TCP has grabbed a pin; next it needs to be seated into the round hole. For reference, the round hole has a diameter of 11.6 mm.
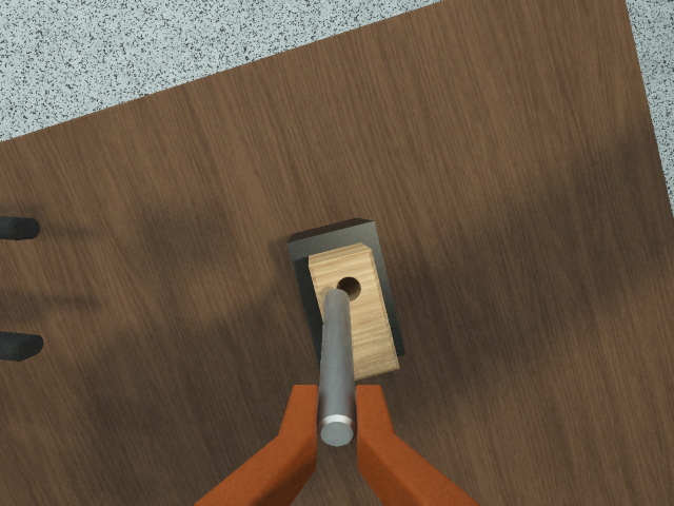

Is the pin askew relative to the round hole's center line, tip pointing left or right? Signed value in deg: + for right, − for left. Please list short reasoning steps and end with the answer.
Tip at [337, 298]
50 mm back along its center line: [337, 371]
If it were straight, that would be at [347, 333]
The difference has a component of 10.0 px left
At about 3.09 px/mm, that's 10.0 / 3.09 = 3.2 mm
Its rear end leans asin(3.2 / 50) = 4° that way, so its tip points right
=> 4
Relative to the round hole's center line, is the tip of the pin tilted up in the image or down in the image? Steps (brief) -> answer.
Tip at [337, 298]
50 mm back along its center line: [337, 371]
If it were straight, that would be at [347, 333]
The difference has a component of 40.1 px down in the image
At about 3.0 px/mm, that's 40.1 / 3.0 = 13.4 mm
Its rear end leans asin(13.4 / 50) = 16° that way, so its tip points up in the image
=> up
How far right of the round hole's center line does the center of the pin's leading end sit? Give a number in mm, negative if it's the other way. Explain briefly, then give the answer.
Tip at [337, 298], round hole at [348, 289]
Gap along the axis ≈ 9.8 mm
Pushed straight in, it lands at [335, 294]
Its miss has a component of 13.1 px left
Scale that way ≈ 2.14 px/mm
Offset = 13.1 / 2.14 = 6.1 mm
=> -6.1
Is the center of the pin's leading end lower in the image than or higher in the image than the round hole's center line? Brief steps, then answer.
Tip at [337, 298], round hole at [348, 289]
Gap along the axis ≈ 9.8 mm
Pushed straight in, it lands at [335, 294]
Its miss has a component of 4.6 px down in the image
Scale that way ≈ 2.12 px/mm
Offset = 4.6 / 2.12 = 2.2 mm
=> lower
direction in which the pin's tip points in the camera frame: [0.00, -0.37, 0.93]
